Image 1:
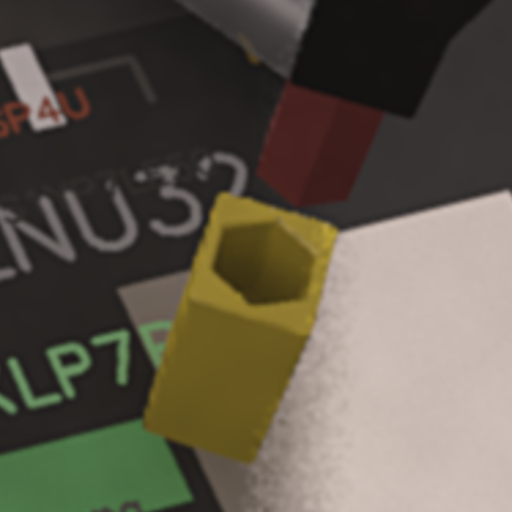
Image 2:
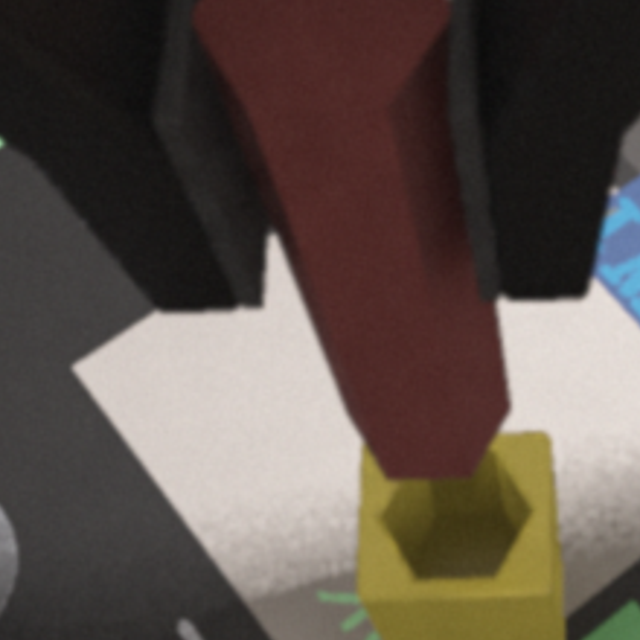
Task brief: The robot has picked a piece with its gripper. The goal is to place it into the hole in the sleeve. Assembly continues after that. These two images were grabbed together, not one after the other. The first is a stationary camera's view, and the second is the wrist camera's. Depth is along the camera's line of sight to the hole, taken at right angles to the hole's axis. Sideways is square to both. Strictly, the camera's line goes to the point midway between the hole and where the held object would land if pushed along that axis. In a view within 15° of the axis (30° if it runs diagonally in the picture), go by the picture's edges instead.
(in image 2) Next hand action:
It's lined up and straight, so slide it straight in.
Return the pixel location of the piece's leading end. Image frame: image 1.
(306, 166)
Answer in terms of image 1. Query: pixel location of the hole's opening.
(264, 261)
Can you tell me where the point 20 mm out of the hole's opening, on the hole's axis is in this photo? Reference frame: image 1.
(296, 181)
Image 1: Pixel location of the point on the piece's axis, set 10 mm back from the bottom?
(324, 123)
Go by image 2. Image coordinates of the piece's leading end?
(429, 412)
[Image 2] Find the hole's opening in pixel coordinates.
(455, 512)
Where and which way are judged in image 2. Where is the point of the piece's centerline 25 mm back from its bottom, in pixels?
(391, 269)
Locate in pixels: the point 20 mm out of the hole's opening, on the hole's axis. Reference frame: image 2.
(435, 435)
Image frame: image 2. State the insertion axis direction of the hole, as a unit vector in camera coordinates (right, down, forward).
[-0.01, 0.43, 0.90]
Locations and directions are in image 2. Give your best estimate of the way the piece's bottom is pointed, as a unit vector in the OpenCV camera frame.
[-0.01, 0.43, 0.90]
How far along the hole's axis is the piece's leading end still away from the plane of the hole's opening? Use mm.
23.8 mm
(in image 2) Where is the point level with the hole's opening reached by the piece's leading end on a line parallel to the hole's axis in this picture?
(455, 507)
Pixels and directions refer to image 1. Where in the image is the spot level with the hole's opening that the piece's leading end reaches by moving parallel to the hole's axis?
(268, 262)
